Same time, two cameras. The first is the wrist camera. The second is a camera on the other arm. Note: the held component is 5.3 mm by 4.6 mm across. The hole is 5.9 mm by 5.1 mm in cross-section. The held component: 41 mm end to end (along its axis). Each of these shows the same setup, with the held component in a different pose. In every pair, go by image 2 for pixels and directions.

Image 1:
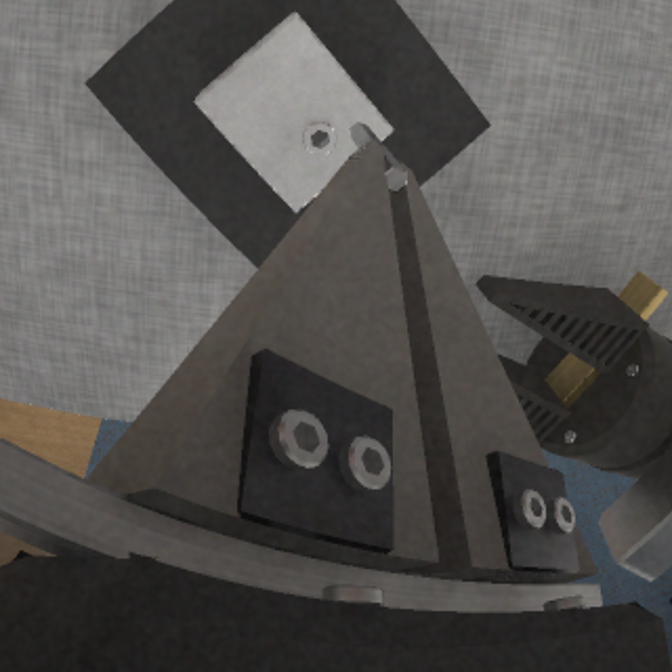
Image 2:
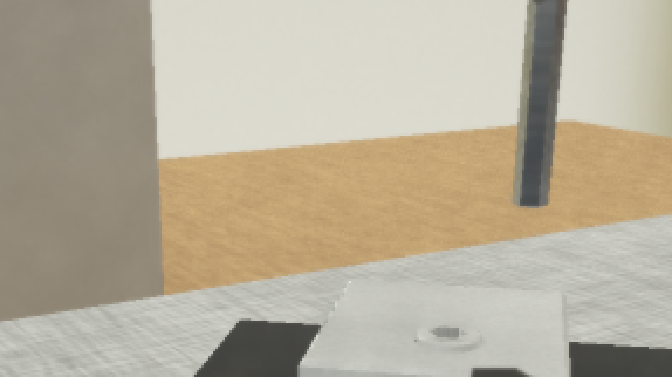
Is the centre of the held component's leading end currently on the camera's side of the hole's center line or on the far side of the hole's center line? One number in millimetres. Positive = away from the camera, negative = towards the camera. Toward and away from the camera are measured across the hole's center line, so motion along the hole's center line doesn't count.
0
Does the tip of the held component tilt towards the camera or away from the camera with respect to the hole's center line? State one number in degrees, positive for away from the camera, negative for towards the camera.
0.0
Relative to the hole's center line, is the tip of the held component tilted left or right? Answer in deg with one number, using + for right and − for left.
0.0
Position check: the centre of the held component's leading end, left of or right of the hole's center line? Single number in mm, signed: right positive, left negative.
11
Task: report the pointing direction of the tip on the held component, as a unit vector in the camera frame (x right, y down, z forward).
[-0.01, 0.92, 0.40]

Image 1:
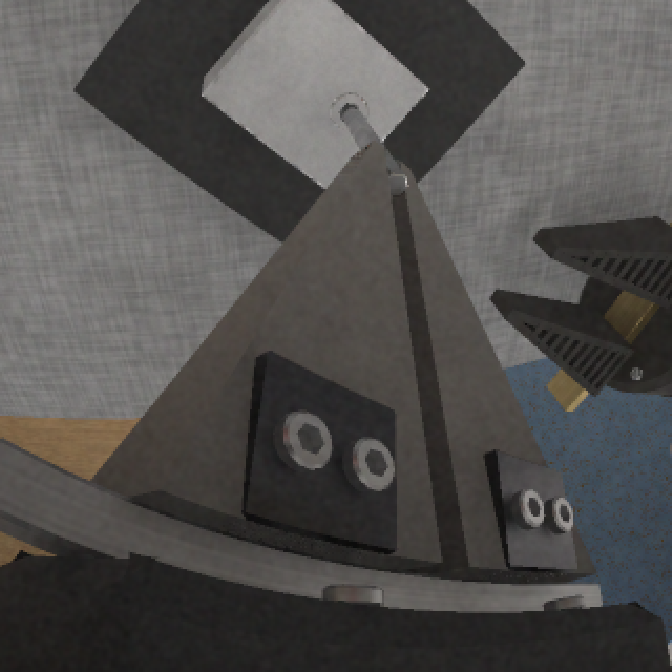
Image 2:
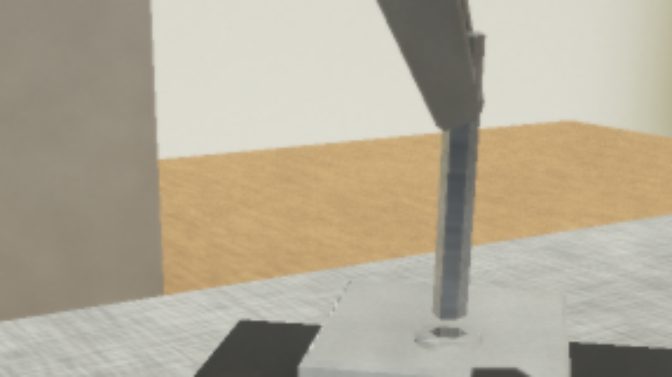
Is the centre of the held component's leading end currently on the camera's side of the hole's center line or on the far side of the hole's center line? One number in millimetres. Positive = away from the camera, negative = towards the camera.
0
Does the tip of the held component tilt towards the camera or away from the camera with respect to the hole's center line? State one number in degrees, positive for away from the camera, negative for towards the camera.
0.0
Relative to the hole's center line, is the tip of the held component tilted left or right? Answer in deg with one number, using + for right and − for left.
0.0
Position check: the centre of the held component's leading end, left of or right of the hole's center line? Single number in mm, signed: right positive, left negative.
0
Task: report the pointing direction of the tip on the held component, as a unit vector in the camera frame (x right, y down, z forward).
[-0.01, 0.92, 0.40]

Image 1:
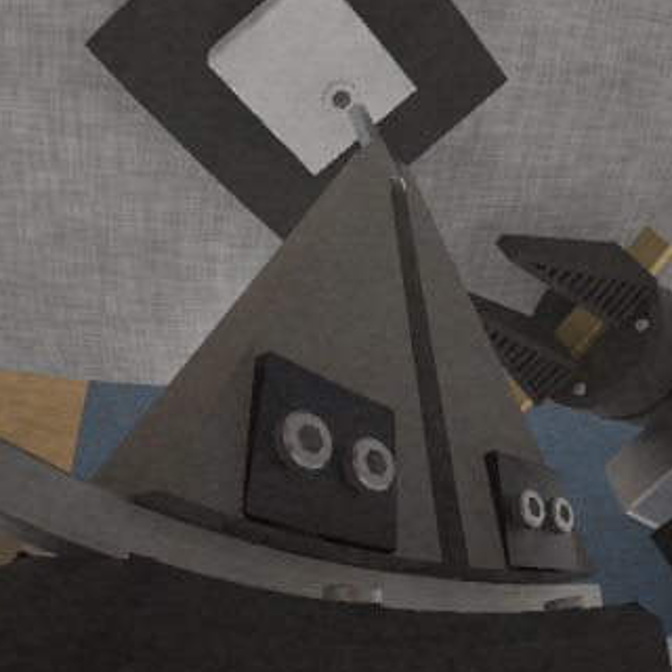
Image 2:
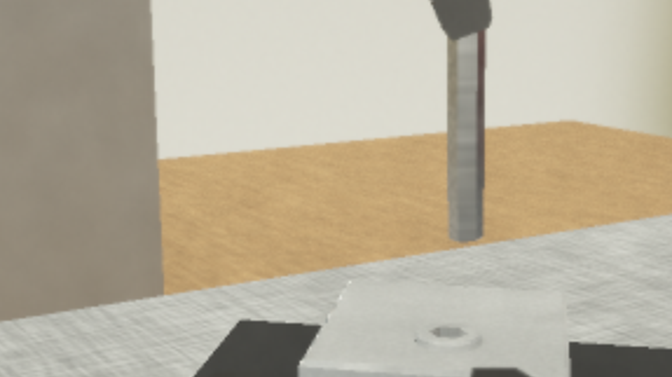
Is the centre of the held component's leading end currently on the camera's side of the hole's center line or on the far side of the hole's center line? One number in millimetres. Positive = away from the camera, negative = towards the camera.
0
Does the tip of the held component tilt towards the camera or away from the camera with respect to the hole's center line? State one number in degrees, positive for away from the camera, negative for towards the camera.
0.0
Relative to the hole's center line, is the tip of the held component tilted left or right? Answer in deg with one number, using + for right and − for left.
3.4
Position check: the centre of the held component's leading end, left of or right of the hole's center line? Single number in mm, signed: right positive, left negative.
2
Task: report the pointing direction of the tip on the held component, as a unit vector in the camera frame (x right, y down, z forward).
[0.05, 0.92, 0.39]
